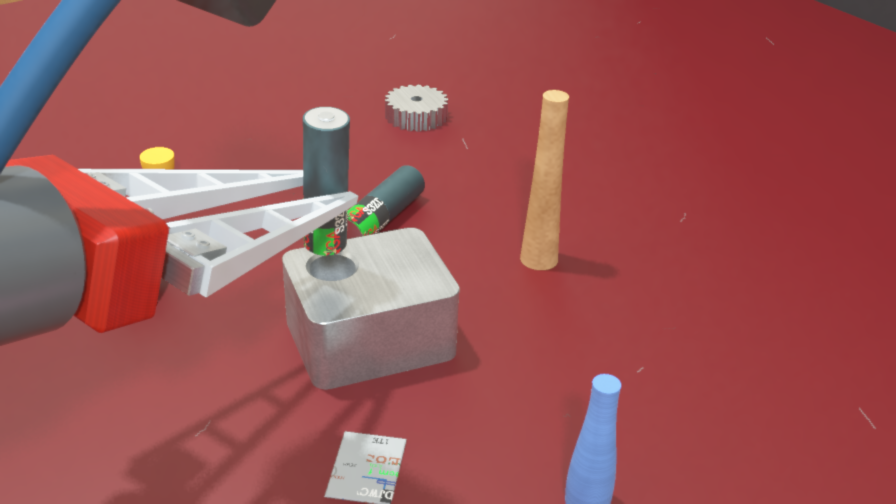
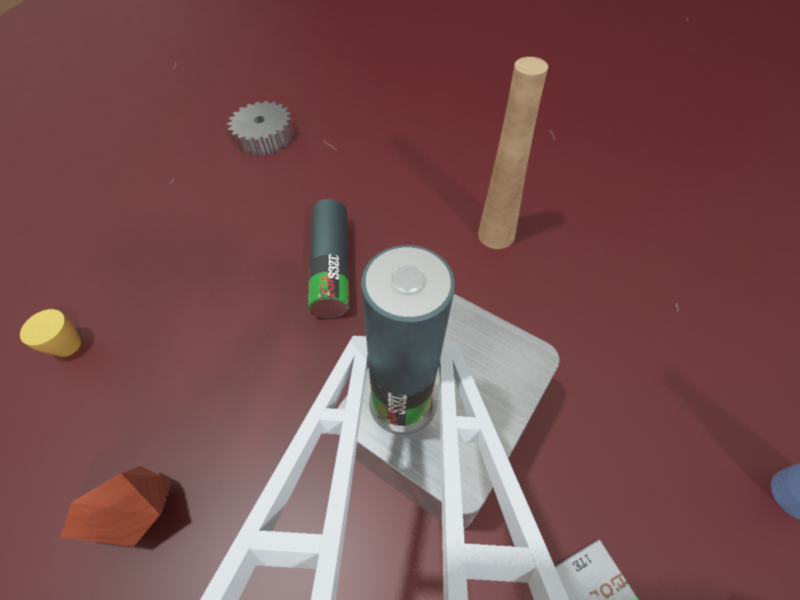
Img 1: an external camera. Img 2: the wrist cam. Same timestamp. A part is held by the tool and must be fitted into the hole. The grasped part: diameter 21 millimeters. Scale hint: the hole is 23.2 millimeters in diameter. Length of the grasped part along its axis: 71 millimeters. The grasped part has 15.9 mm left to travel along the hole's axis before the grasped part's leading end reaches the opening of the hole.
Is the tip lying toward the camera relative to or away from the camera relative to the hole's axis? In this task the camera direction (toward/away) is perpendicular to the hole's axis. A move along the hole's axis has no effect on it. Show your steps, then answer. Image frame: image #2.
Image #2: tip at [401, 396], hole at [403, 400]
Image #1: tip at [325, 243], hole at [332, 265]
Let g be the gap along the axis, d the offset away from image #2's camera, and s the offset to the right in image #2
s ≈ -0.5 mm
In image #2 it looks 1.4 mm out along the axis: 0.36 g + 0.93 d = 1.4
In image #1 it looks 10.9 mm out along the axis: 0.81 g + 0.48 d - 0.34 s = 10.9
Solving: g = 16.0 mm, d = -4.7 mm
Answer: toward
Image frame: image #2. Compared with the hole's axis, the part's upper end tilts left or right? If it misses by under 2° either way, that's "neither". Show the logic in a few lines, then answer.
Tip at [401, 396]
50 mm back along its center line: [405, 325]
If it were straight, that would be at [394, 324]
The difference has a component of 10.8 px right
At about 3.86 px/mm, that's 10.8 / 3.86 = 2.8 mm
Its upper end leans asin(2.8 / 50) = 3° that way, so its tip points left
Answer: right
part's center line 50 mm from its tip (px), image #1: [326, 155]
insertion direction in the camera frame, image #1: [-0.04, 0.81, 0.58]
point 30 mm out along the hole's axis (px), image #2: [400, 367]
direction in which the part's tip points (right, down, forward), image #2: [-0.02, 0.55, 0.83]
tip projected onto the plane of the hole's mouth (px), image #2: [403, 412]
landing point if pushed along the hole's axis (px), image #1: [326, 269]
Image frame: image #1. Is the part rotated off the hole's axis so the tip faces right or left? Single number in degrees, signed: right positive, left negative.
-2
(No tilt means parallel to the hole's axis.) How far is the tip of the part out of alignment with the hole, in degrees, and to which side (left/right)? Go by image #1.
2 degrees, left
